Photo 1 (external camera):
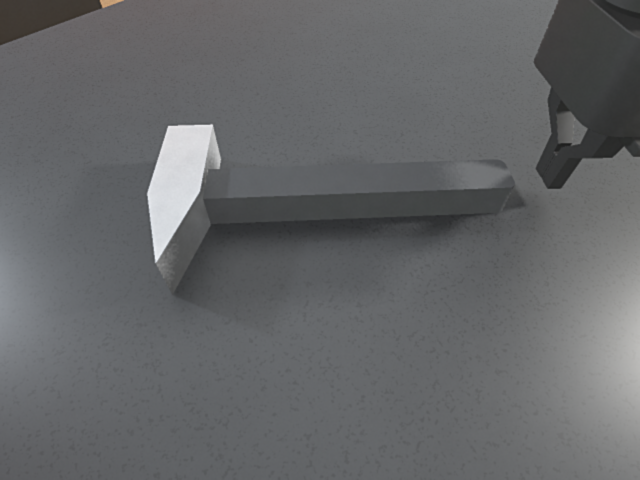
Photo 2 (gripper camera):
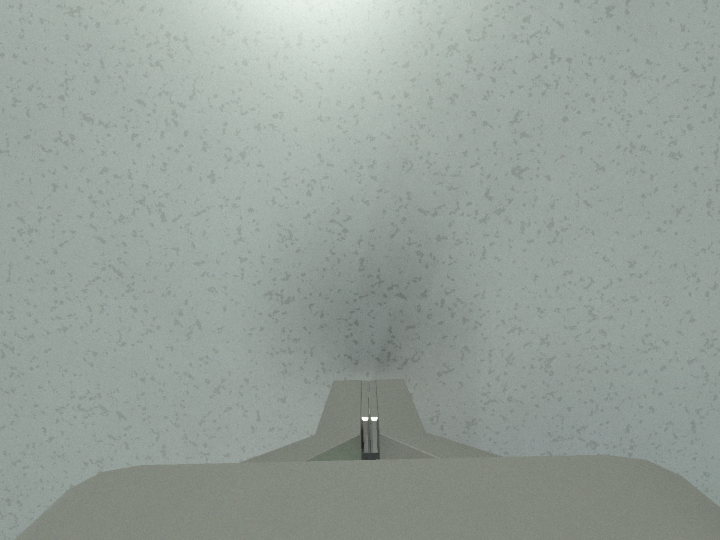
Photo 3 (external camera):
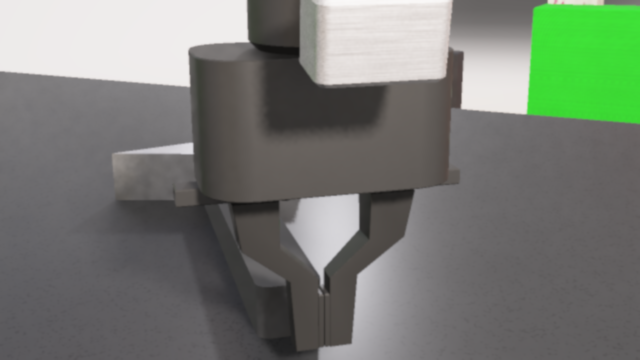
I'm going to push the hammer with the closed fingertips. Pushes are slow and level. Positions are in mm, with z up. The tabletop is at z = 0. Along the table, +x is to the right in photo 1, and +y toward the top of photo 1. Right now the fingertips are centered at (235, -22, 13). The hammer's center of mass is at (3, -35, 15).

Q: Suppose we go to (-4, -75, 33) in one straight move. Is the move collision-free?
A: No
